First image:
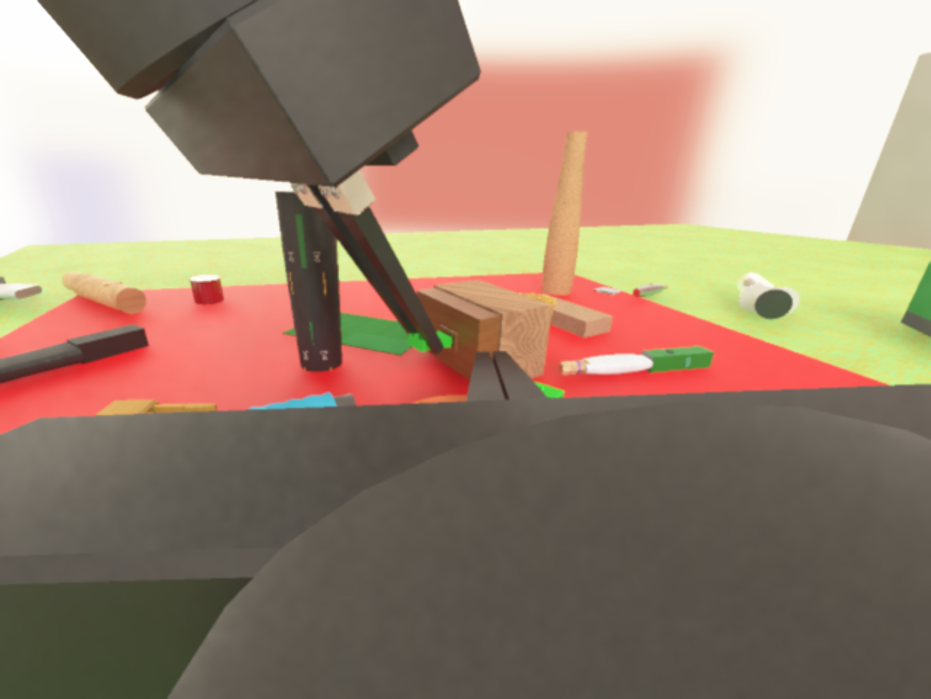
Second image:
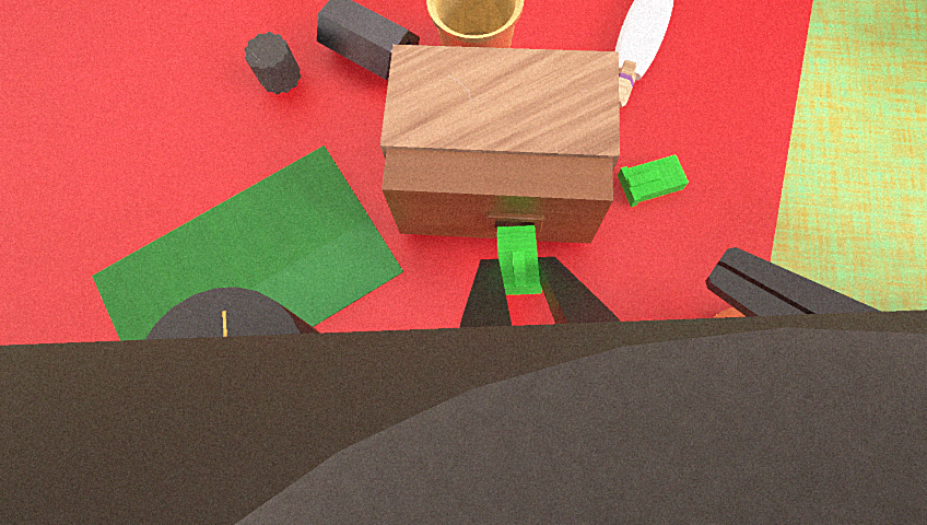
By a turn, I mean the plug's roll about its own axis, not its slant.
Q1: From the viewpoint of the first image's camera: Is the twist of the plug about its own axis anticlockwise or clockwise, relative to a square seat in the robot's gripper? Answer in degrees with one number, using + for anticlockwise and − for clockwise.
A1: 0

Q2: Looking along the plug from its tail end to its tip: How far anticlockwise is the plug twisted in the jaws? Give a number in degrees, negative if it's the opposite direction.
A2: 0

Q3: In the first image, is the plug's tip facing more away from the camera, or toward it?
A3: away

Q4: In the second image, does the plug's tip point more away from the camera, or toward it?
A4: away
